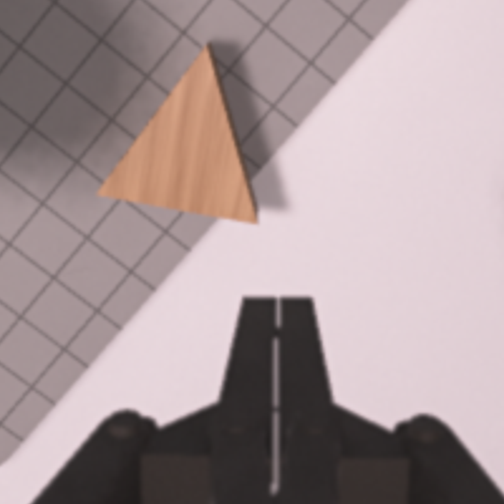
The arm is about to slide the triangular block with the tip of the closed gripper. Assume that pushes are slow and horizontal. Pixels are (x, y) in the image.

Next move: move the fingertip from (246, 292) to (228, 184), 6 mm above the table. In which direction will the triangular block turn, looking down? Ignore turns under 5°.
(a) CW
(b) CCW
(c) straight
b
